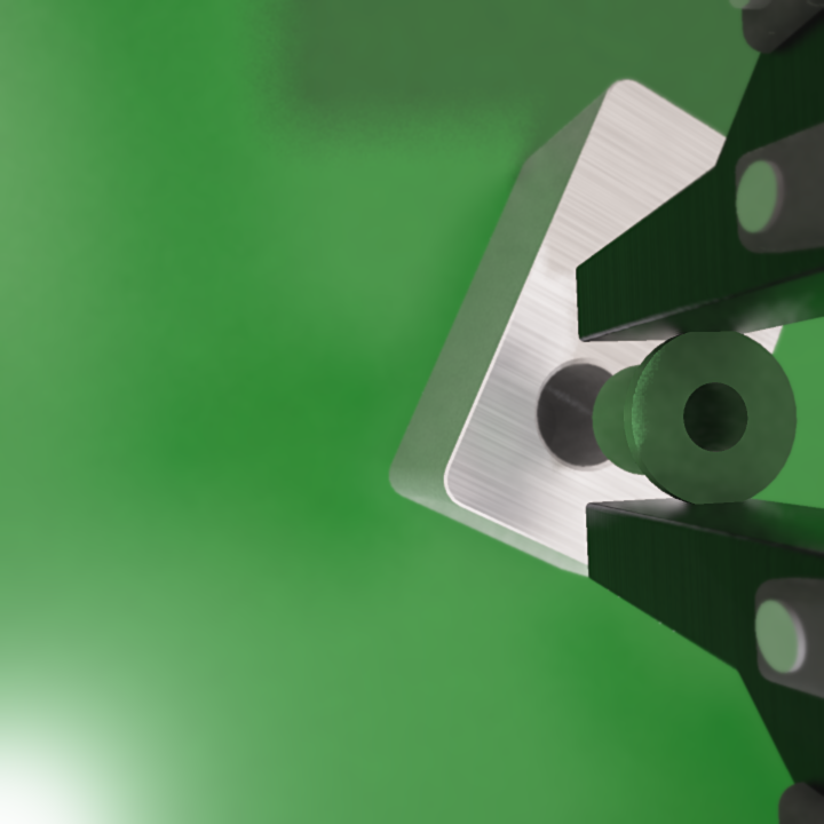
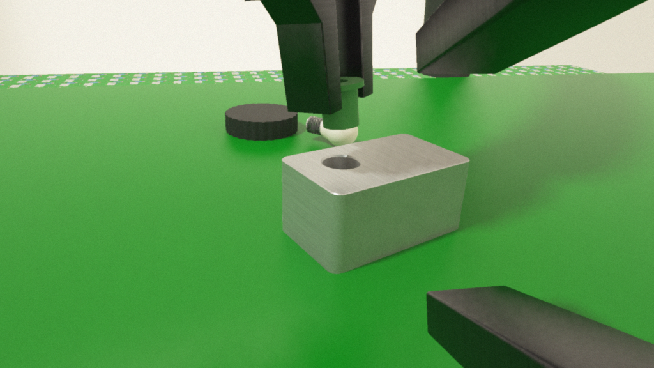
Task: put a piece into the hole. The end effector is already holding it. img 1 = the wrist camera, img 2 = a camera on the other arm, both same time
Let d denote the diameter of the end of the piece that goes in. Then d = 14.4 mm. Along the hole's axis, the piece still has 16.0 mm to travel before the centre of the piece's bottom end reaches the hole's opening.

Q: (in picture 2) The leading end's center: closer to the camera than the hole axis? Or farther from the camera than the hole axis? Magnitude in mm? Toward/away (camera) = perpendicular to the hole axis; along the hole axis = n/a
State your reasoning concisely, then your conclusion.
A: Picture 2: leading end at [341, 124], hole at [341, 161]
Picture 1: leading end at [645, 419], hole at [587, 414]
Let g be the gap along the axis, d the offset away from picture 2's camera, and s the offset to the right in picture 2
s ≈ -0.8 mm
In picture 2 it looks 14.4 mm out along the axis: 0.93 g + 0.36 d = 14.4
In picture 1 it looks 1.5 mm across the axis (down is positive): -0.92 d - 0.39 s = 1.5
Solving: g = 16.0 mm, d = -1.3 mm
Answer: closer, 1.3 mm

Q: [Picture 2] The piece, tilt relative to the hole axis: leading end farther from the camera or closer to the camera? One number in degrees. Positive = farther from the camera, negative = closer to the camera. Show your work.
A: If it were straight, the piece would be seen about 73° from end-on
It's seen about 75° from end-on
Its tail end leans 75 - 73 = 2° farther from the camera, so its leading end points closer to the camera
Answer: -2
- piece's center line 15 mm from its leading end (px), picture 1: [705, 417]
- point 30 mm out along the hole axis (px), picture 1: [712, 400]
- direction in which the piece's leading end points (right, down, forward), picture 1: [-0.16, 0.03, 0.99]
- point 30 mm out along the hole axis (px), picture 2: [344, 88]
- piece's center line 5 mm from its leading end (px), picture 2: [340, 112]
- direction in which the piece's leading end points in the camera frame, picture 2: [0.07, 0.93, 0.37]
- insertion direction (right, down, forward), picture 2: [-0.03, 0.92, 0.40]
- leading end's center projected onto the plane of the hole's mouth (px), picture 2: [339, 162]
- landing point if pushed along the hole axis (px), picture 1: [587, 424]
